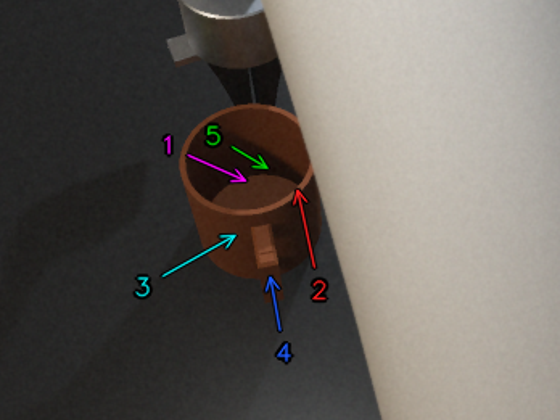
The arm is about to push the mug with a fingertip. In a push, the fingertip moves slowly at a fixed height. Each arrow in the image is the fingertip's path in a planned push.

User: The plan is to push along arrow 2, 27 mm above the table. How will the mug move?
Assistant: It slides, and turns counterclockwise by about 30° (seen from above).
